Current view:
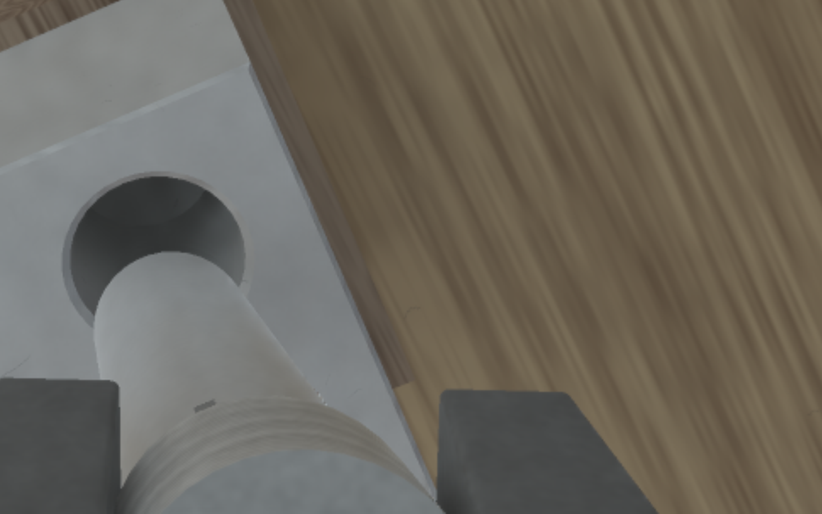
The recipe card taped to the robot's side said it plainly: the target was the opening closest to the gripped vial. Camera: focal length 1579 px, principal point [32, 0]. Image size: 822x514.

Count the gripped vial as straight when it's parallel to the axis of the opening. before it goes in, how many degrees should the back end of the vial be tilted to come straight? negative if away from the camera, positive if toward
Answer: -14.0°
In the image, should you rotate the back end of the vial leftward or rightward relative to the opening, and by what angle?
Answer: Leftward, 2.8°
